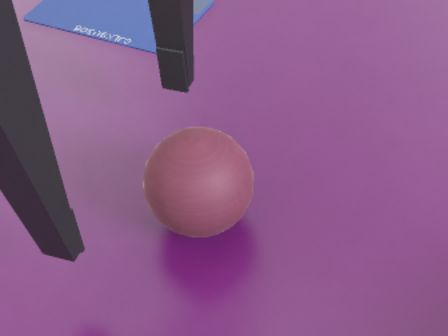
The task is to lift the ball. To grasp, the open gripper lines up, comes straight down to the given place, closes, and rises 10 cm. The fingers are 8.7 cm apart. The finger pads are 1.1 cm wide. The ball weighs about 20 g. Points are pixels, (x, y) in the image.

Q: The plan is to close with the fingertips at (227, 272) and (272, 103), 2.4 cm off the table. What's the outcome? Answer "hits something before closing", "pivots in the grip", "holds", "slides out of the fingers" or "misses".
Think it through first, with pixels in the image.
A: Way in: clear.
The fingers overlap it by 1.0 cm from their tips.
They meet a corner or a slope.
That's too steep for friction to hold.
Answer: slides out of the fingers
